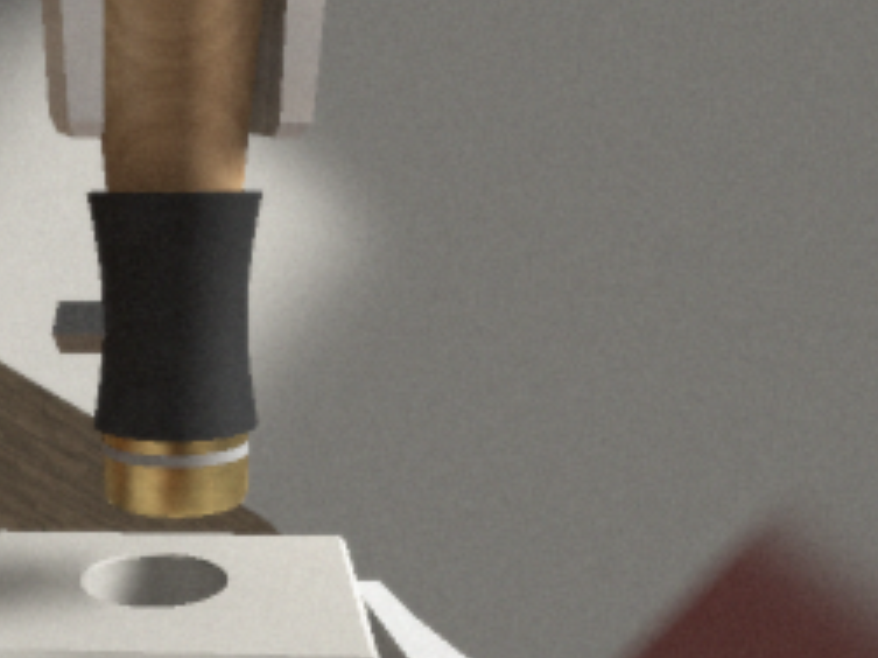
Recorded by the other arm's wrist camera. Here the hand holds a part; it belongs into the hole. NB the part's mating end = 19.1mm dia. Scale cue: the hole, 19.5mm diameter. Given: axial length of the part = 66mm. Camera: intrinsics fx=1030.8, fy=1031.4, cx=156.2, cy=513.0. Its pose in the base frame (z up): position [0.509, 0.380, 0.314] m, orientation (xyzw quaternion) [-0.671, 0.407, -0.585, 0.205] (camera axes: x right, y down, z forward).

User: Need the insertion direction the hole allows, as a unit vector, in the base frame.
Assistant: [0.00, -0.63, -0.78]
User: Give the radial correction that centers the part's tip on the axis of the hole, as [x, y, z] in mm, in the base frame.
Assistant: [0.9, 2.3, -1.9]
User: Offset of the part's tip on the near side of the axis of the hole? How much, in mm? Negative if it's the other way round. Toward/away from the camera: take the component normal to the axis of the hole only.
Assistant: 0.8
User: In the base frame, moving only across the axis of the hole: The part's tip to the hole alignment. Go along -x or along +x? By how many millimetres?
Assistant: +x, 0.9 mm
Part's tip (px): (175, 496)
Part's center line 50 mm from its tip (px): (174, 90)
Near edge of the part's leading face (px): (176, 517)
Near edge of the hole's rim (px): (153, 606)
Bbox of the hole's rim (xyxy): [83, 553, 224, 606]
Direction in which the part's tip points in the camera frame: [0.01, 0.95, 0.31]
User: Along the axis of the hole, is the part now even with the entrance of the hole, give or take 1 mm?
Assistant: No
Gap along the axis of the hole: 12.0 mm
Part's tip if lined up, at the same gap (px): (153, 494)
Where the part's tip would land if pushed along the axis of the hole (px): (176, 580)
